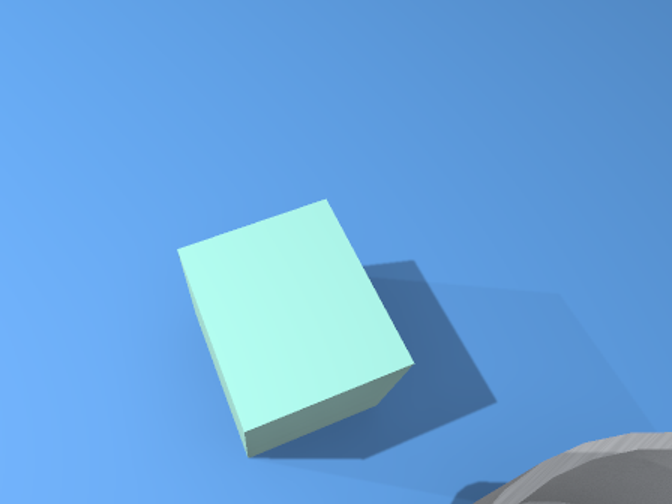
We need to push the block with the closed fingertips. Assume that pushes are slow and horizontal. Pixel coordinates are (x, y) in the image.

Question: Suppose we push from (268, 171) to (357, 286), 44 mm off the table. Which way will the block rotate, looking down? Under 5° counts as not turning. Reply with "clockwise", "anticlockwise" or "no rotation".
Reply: clockwise
